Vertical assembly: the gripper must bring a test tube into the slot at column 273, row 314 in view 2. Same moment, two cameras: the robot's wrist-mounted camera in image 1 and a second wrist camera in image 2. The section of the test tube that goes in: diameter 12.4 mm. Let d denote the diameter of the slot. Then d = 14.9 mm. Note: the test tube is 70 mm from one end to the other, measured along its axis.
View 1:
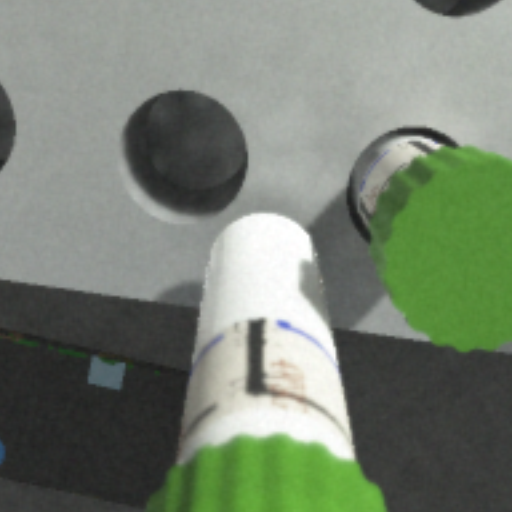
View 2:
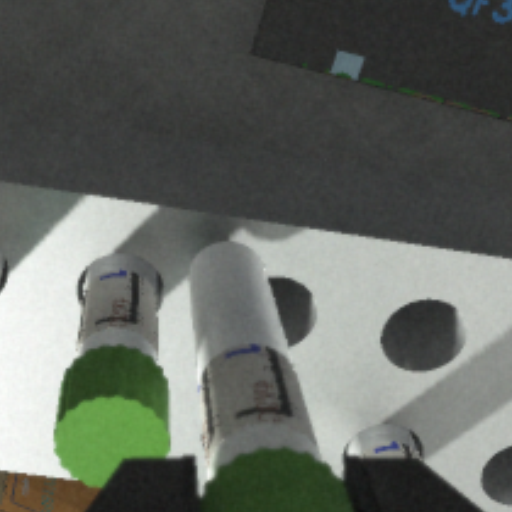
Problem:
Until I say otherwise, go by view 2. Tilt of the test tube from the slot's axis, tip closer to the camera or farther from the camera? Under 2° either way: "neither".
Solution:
Farther
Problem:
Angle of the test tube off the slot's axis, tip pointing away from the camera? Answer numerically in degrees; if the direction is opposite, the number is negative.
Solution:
5
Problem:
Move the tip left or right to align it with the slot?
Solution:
Right
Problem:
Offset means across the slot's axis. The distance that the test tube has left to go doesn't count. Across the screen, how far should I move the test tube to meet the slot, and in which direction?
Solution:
6.5 mm to the right
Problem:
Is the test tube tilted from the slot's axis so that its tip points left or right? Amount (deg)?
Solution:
Left, 1°
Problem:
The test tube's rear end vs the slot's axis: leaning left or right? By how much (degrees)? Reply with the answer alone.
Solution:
Right, 1°
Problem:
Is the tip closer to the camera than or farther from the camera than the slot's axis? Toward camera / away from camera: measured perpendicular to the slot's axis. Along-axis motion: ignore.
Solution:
Closer
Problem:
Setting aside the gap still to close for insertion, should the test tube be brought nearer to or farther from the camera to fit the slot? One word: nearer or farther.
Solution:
farther
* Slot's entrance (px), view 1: (182, 158)
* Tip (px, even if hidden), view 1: (263, 266)
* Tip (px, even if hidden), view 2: (226, 274)
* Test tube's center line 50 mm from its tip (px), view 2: (263, 462)
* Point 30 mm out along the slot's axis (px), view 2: (299, 427)
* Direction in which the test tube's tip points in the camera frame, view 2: [0.00, -0.33, 0.94]
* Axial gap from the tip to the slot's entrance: 6.3 mm
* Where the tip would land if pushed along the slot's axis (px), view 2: (223, 256)
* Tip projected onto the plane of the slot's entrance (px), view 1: (262, 255)
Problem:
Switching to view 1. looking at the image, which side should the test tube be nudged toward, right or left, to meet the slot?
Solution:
left
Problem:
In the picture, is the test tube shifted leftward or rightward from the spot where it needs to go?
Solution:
It's shifted rightward.
